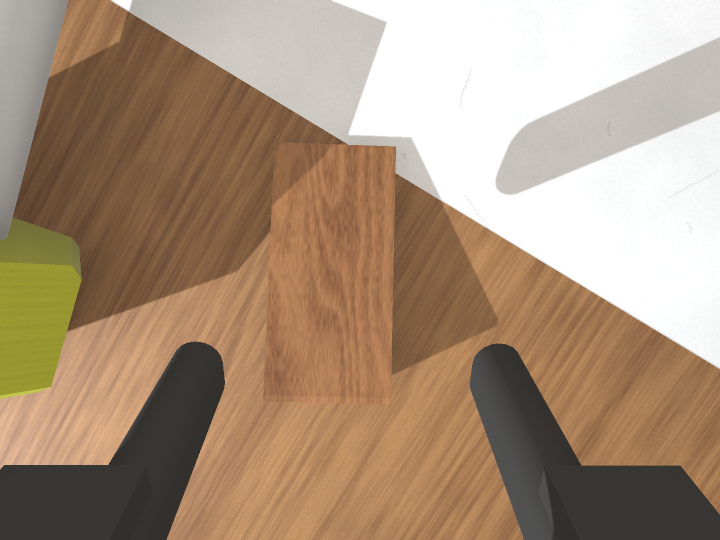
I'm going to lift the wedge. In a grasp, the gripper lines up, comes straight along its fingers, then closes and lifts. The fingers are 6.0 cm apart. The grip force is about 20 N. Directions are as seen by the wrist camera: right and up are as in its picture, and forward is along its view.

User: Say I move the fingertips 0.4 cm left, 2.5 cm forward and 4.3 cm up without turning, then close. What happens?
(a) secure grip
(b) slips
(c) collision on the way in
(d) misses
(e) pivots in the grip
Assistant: d

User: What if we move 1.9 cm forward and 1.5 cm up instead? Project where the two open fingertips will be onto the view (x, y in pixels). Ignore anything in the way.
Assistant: [243, 302] and [455, 303]

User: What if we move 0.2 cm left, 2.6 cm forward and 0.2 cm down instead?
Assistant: [241, 357] and [443, 358]

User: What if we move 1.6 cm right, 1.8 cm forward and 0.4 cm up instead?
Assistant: [300, 342] and [513, 343]

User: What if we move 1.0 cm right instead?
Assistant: [265, 369] and [510, 371]
